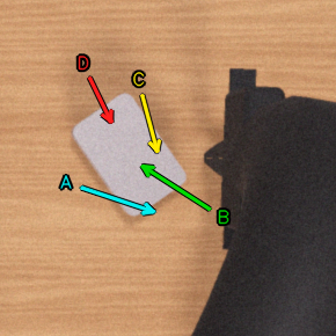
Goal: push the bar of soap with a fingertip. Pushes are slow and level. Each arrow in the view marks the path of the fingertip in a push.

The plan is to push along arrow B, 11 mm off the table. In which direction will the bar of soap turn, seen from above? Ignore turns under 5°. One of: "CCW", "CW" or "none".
none

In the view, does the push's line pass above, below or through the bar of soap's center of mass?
Through it

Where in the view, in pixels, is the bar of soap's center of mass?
[127, 154]

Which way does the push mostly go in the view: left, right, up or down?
left
